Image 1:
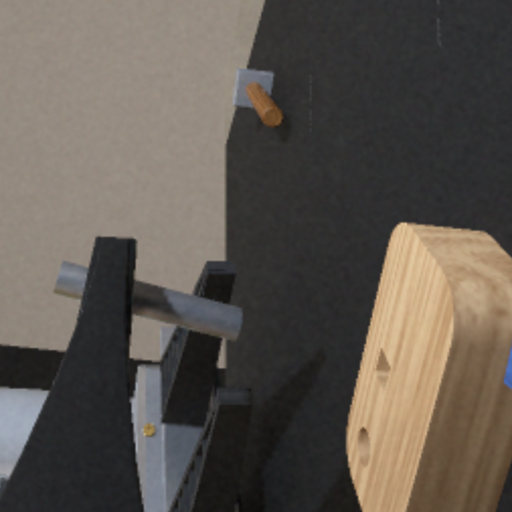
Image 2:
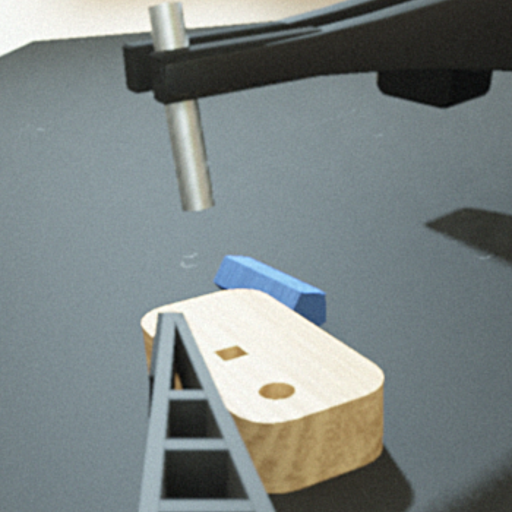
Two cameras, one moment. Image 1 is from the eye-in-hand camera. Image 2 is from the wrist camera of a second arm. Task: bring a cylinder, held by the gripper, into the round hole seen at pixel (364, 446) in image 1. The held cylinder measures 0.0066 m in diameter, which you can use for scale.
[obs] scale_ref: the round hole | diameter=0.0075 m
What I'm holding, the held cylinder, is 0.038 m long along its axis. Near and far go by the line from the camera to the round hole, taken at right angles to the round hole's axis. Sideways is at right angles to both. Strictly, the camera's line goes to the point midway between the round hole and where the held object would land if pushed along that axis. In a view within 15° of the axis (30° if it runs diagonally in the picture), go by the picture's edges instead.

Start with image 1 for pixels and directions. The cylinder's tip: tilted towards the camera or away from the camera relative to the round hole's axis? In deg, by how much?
away, 6°
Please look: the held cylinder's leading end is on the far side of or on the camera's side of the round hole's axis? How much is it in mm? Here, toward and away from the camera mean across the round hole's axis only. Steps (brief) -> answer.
Image 1: tip at (237, 324), round hole at (364, 446)
Image 2: tip at (198, 207), round hole at (276, 390)
Let g be the gap along the axis, d the offset away from image 1's camera, and s the offset downward in image 1
s ≈ -20.7 mm
In image 1 it looks 24.0 mm out along the axis: 0.95 g + 0.32 d + 0.02 s = 24.0
In image 2 it looks 37.3 mm out along the axis: 0.87 g - 0.45 d - 0.19 s = 37.3
Solving: g = 30.7 mm, d = -14.8 mm
=> camera's side, 14.8 mm
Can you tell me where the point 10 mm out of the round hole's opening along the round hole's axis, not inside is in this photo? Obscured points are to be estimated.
(317, 441)
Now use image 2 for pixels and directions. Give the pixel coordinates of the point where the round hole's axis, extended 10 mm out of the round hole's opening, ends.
(274, 344)
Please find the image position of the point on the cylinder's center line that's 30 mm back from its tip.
(172, 50)
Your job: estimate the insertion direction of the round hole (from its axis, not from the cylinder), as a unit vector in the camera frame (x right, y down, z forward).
[0.08, 0.89, 0.46]
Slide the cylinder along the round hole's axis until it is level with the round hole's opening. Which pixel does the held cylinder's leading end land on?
(211, 345)
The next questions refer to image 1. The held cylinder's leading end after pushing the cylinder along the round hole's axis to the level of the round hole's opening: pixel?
(385, 340)
